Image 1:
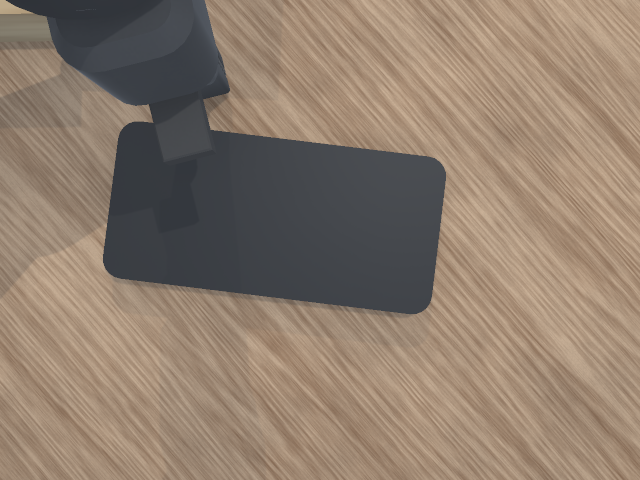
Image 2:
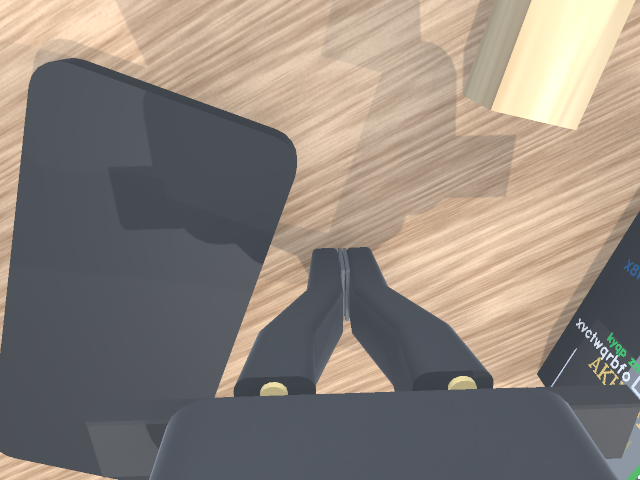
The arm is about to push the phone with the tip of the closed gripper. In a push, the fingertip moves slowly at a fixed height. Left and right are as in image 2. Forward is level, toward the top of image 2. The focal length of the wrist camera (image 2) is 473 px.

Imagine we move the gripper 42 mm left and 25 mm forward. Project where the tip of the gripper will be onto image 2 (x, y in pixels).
(198, 198)

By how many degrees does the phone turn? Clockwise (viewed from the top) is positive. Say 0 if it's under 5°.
-21
